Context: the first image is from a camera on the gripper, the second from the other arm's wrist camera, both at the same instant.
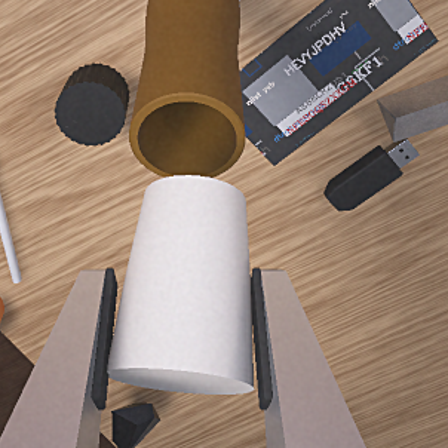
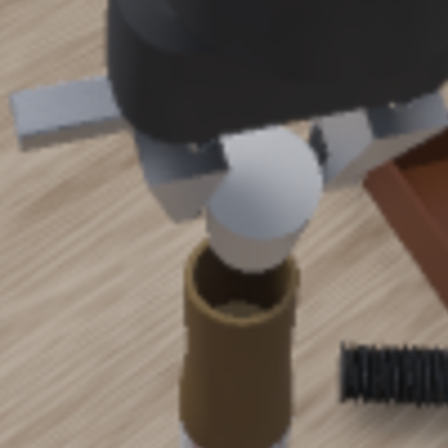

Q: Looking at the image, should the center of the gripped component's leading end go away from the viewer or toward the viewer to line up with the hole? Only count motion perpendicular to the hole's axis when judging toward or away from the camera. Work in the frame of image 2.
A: toward
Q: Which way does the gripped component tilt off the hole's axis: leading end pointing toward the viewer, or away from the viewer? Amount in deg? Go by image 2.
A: 17.3° away
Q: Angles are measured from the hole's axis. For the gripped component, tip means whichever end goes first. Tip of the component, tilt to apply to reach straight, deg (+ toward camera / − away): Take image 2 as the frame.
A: 17.3°
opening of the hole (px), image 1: (187, 141)
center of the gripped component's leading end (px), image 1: (194, 199)
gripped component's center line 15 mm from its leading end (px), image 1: (187, 281)
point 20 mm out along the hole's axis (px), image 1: (183, 213)
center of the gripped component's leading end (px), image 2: (252, 226)
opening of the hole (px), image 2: (241, 274)
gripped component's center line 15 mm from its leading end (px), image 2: (257, 205)
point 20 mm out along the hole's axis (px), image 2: (244, 223)
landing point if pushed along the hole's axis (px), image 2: (250, 270)
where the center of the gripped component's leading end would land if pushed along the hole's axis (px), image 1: (196, 139)
